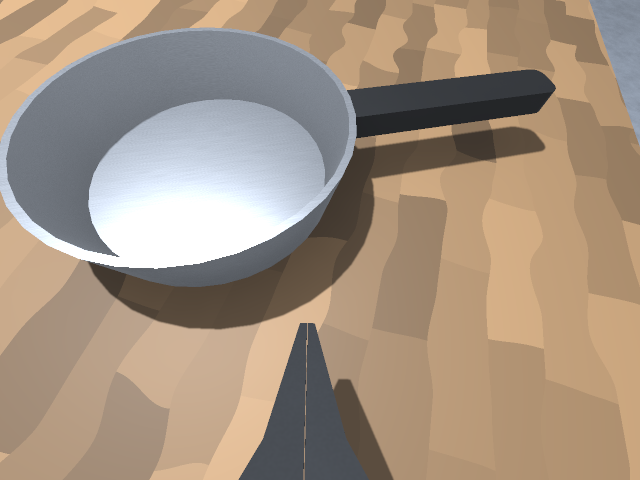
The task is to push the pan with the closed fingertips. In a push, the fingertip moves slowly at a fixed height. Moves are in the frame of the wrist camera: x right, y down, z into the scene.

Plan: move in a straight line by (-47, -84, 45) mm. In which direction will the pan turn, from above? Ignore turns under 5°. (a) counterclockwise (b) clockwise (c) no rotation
c
